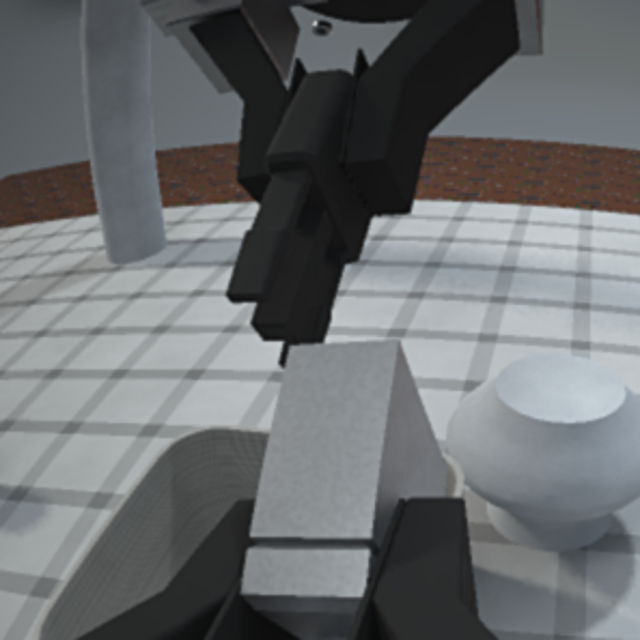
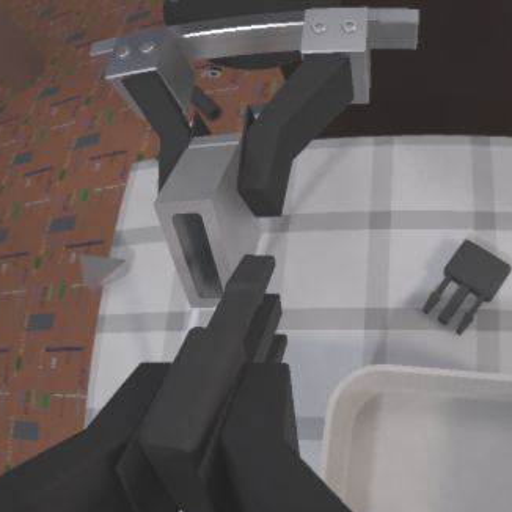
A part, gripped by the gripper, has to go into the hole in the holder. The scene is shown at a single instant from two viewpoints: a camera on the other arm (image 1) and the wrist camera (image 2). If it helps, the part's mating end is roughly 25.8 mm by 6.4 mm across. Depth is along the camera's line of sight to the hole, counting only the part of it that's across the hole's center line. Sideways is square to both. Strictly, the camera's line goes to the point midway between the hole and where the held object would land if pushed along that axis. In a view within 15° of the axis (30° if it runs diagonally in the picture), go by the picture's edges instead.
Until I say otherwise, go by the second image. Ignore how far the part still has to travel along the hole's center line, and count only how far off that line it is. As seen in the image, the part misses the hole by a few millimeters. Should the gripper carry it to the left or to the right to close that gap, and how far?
To the left, 17.2 mm
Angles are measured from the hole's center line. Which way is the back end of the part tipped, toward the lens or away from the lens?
Toward the lens
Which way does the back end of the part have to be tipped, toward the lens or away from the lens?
Away from the lens
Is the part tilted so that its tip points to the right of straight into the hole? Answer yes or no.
yes
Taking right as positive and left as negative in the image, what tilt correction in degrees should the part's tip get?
-7.3°
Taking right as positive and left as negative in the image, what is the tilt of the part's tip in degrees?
7.3°
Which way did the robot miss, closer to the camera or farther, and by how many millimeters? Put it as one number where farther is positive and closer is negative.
-8.4 mm
